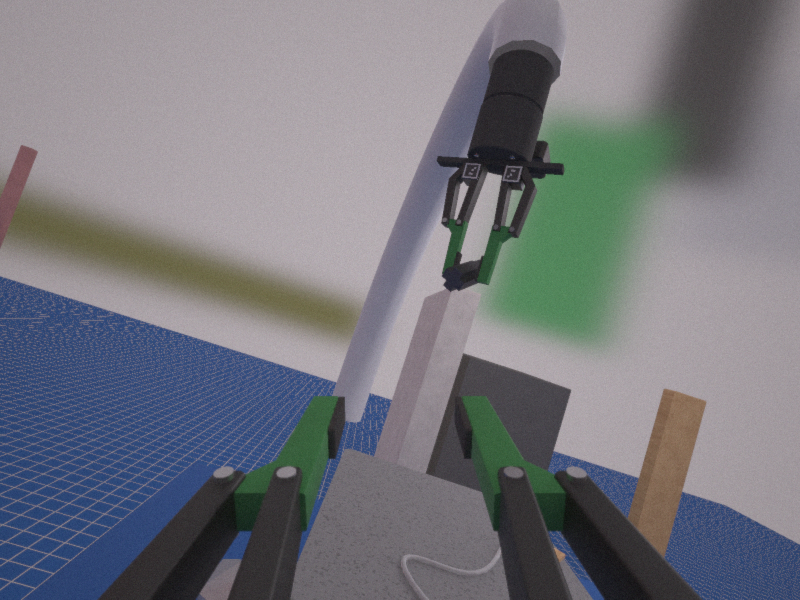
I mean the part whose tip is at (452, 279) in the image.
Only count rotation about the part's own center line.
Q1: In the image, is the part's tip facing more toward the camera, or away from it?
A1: toward
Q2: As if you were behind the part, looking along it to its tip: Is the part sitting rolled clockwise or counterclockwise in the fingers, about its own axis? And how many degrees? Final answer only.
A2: counterclockwise, 28°
